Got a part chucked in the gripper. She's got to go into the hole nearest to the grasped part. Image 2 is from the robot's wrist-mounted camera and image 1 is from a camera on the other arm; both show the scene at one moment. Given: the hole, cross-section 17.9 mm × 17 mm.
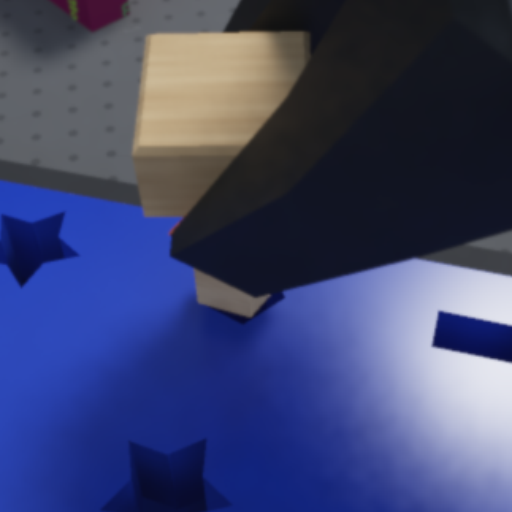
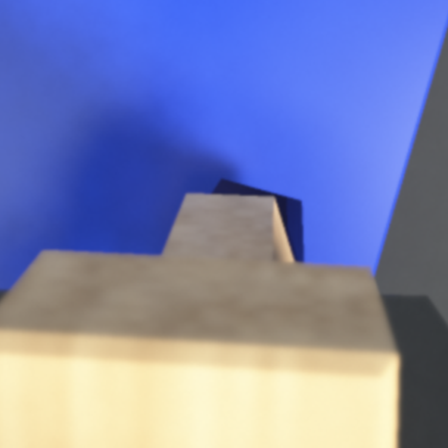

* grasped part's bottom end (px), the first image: (236, 279)
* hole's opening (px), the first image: (241, 288)
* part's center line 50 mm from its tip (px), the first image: (224, 88)
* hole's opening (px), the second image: (246, 244)
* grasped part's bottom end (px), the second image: (229, 254)
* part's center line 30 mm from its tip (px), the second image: (207, 381)
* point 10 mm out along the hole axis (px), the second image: (250, 274)
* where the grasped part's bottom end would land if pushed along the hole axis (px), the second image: (227, 238)
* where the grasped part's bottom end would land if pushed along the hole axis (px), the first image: (237, 297)
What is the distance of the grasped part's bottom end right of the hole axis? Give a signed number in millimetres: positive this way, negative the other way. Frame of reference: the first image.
-1
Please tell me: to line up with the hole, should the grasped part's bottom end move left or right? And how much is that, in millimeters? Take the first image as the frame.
right, 1 mm
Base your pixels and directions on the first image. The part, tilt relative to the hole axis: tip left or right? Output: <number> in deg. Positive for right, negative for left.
+1
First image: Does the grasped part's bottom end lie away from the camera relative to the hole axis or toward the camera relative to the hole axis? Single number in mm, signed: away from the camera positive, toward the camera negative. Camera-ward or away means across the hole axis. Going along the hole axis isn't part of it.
-2
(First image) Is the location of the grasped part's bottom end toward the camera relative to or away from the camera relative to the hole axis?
toward
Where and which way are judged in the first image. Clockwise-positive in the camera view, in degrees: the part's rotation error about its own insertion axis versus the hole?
-15°
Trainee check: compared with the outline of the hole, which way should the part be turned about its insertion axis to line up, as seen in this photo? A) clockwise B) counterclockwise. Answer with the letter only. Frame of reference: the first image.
A
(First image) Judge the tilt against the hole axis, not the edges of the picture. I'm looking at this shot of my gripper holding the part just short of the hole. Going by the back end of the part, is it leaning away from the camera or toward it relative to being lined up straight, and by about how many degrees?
Toward the camera, 5°
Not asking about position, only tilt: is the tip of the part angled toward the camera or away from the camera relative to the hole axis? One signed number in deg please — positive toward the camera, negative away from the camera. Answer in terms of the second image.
-1
